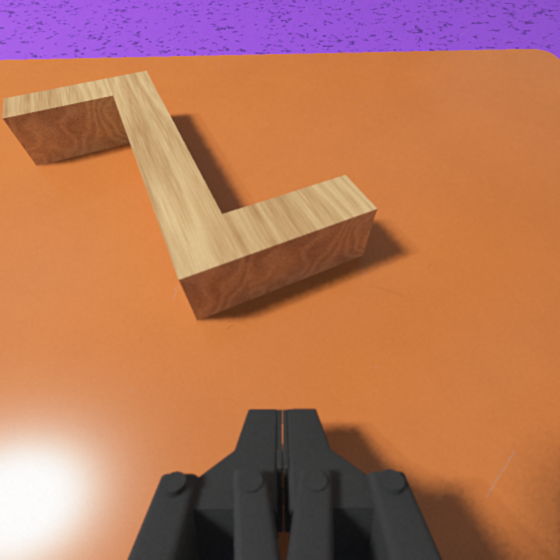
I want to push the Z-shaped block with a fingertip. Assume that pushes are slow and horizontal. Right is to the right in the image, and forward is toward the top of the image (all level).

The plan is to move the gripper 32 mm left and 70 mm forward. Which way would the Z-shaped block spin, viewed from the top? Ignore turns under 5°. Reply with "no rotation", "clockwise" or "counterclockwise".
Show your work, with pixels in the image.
The push goes from (282, 438) to (202, 248).
In the image, it goes mostly up.
The center of mass is at (166, 169).
The push's line passes through the center of mass.
Pushing up, through the center of mass, slides it with almost no turn.
Answer: no rotation
